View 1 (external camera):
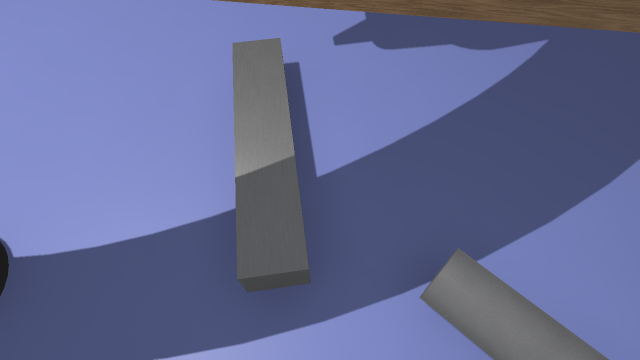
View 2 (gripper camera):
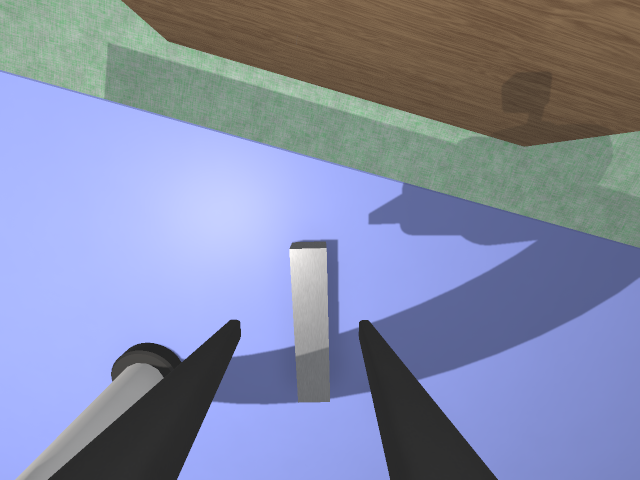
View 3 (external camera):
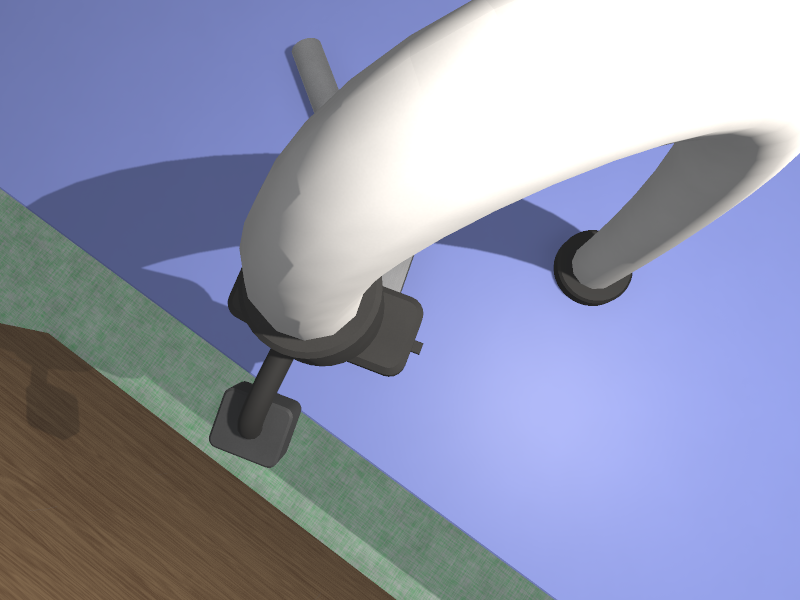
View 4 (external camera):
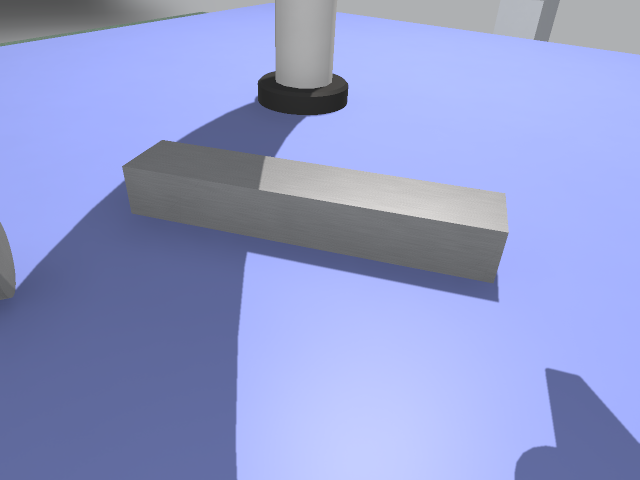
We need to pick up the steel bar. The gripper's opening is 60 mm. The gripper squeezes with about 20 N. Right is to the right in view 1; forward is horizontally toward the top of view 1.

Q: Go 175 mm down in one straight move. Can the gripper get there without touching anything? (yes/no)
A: yes
